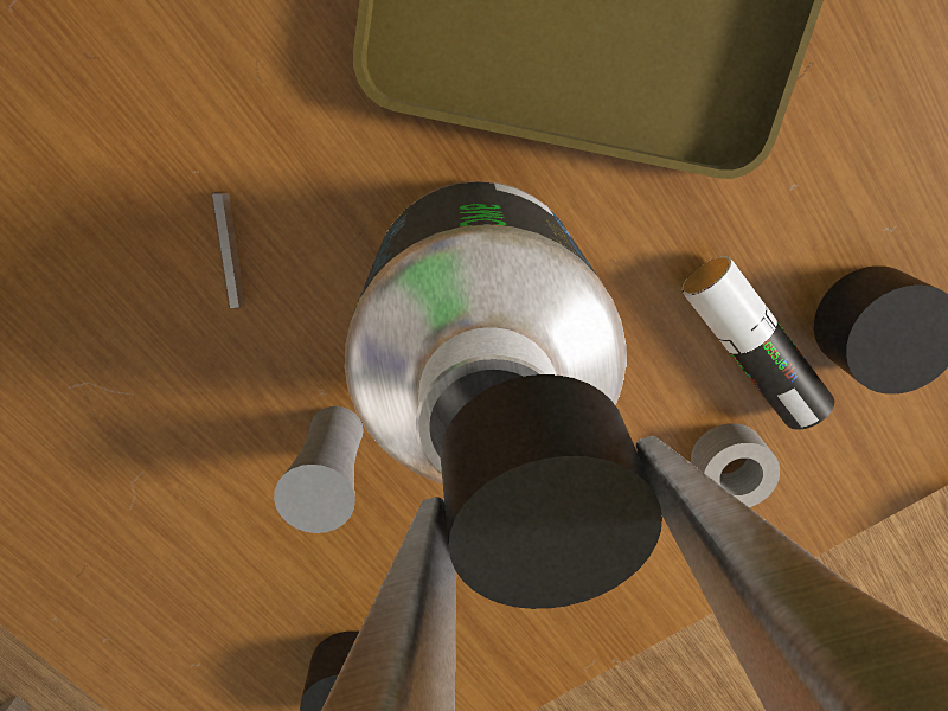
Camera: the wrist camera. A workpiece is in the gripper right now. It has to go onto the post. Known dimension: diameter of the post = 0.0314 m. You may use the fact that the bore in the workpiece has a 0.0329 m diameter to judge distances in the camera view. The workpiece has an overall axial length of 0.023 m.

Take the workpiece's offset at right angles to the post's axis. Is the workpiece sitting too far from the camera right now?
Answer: Yes
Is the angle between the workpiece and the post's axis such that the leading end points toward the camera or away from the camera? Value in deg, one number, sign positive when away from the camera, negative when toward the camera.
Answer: -12
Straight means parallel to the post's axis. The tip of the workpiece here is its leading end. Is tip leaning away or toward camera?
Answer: toward
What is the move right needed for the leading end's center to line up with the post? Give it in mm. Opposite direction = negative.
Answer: -7.5
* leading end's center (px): (533, 450)
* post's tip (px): (492, 427)
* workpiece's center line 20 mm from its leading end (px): (552, 525)
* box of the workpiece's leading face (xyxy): [440, 373, 625, 517]
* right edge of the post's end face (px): (565, 416)
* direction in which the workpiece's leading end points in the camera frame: [-0.10, -0.54, 0.83]
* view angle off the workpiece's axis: 42°
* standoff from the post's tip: 6.8 mm
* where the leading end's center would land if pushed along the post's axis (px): (530, 434)
